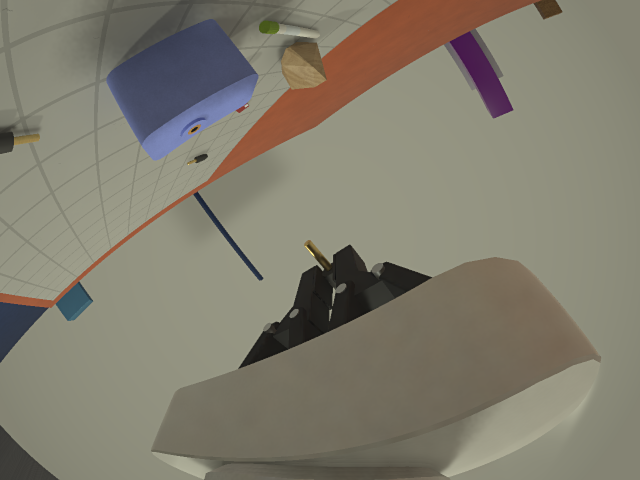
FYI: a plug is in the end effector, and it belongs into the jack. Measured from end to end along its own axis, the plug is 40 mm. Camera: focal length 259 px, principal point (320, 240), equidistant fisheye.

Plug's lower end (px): (306, 242)
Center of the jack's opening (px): (194, 129)
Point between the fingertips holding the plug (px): (332, 268)
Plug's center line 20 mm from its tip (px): (332, 271)
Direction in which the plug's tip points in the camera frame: [-0.60, -0.72, -0.34]
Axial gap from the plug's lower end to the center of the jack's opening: 83.1 mm
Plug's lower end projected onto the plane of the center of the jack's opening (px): (202, 97)

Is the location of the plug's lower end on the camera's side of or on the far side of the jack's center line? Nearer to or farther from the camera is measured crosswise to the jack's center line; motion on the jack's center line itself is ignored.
Camera's side

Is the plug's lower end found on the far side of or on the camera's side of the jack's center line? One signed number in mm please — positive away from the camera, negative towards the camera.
-29.8

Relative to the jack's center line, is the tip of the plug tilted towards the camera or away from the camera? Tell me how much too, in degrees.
Towards, 4 degrees
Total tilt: 6 degrees
